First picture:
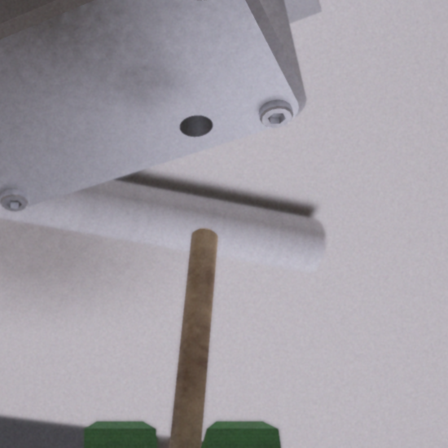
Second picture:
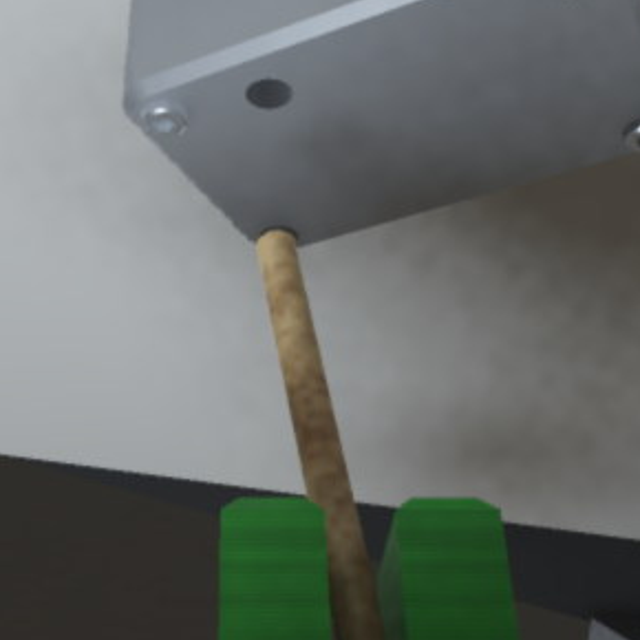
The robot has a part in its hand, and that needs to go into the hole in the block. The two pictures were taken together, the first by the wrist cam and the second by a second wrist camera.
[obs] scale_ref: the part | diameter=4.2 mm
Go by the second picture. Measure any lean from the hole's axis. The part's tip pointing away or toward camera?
away
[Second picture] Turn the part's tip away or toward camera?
toward
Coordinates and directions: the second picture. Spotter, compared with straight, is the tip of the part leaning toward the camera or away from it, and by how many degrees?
Away from the camera, 2°
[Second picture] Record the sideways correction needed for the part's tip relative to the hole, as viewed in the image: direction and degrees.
Right, 9°
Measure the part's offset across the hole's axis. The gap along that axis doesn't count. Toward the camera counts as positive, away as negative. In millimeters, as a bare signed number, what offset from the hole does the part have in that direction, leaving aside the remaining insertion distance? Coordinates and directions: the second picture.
0.8
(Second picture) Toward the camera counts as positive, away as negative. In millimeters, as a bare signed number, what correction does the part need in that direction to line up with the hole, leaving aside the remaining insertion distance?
-0.8
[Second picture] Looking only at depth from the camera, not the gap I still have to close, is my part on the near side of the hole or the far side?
It's on the near side.
